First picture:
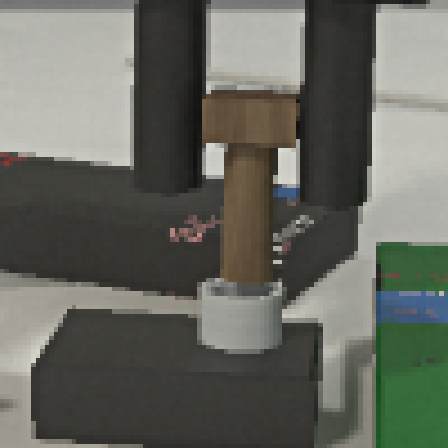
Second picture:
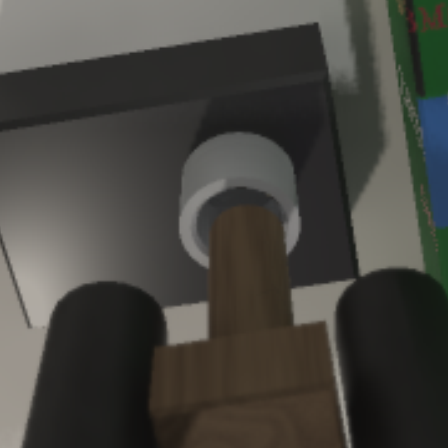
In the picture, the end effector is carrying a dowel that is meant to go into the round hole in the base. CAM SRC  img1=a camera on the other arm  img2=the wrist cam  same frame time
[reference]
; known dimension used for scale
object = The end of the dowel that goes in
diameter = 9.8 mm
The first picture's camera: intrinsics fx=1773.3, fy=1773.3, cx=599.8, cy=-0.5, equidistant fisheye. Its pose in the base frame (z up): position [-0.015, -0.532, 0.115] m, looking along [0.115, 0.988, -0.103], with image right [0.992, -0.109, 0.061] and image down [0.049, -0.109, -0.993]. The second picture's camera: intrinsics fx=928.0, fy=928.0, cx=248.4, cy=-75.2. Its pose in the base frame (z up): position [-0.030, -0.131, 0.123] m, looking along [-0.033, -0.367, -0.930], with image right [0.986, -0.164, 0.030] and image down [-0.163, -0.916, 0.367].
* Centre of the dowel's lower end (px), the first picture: [246, 278]
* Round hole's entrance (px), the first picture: [241, 288]
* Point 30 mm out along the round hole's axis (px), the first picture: [245, 130]
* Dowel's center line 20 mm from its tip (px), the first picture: [250, 172]
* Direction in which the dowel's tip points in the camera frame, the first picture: [-0.06, 1.00, 0.04]
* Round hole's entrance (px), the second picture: [239, 227]
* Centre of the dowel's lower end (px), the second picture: [246, 237]
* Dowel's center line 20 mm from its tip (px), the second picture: [252, 353]
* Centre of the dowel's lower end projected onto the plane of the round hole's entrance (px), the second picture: [246, 226]
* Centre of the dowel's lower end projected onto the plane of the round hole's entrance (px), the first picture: [246, 288]
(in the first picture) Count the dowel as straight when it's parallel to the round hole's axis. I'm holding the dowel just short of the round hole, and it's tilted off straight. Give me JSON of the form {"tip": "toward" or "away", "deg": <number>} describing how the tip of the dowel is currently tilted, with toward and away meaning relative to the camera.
{"tip": "toward", "deg": 3}
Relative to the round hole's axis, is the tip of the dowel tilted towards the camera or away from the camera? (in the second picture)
Away
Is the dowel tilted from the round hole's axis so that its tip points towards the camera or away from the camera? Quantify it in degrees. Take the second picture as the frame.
3 degrees away
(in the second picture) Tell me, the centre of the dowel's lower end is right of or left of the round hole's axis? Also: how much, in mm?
1 mm right
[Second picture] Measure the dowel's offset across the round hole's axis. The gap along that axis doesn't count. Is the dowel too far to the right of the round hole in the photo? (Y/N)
Y
